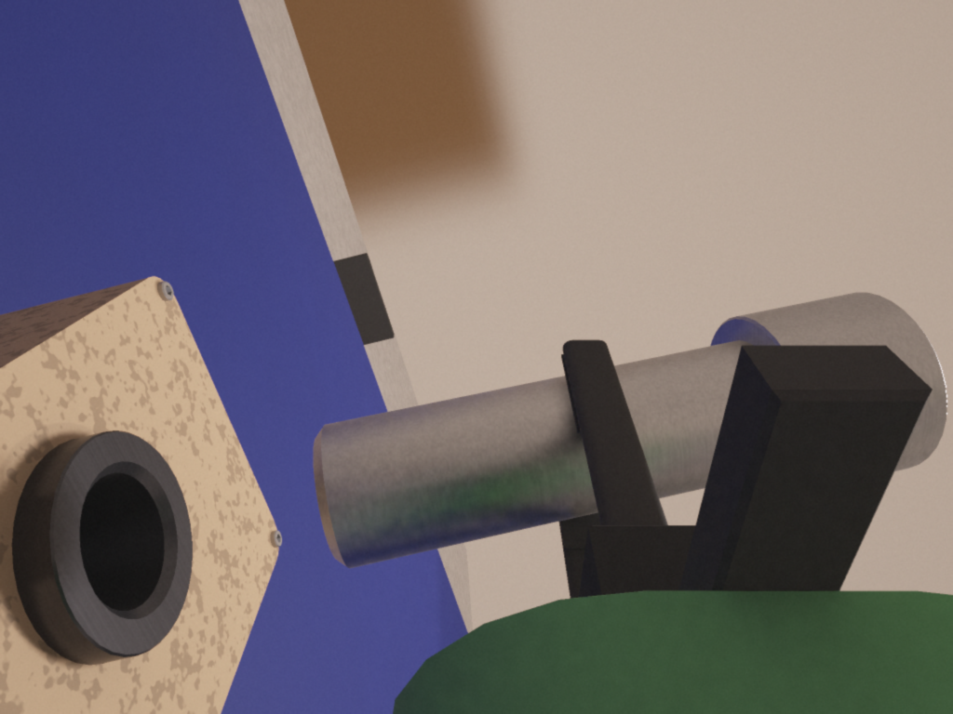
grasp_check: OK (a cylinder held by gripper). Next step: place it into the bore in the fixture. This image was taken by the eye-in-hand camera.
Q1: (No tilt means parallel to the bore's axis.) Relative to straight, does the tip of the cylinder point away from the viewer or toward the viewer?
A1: toward
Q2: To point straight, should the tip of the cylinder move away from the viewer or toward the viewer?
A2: away
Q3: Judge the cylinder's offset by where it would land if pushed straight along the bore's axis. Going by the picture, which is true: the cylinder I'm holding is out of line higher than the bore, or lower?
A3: lower
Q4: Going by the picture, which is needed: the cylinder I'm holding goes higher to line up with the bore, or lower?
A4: higher
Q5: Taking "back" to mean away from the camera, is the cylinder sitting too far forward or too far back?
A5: too far forward
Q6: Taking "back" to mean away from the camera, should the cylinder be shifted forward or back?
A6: back
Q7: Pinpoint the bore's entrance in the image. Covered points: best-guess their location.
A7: (134, 537)
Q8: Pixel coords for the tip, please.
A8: (328, 497)
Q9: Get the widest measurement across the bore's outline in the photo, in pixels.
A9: 138 px
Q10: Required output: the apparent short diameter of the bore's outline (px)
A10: 85 px
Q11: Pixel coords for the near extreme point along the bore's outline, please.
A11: (87, 548)
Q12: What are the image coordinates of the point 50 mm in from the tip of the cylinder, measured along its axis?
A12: (573, 444)
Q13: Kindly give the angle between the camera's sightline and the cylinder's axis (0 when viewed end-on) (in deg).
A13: 81 degrees
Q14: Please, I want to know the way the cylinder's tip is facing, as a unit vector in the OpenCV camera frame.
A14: [-0.98, 0.19, -0.10]
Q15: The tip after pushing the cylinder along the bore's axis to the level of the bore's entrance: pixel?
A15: (115, 546)
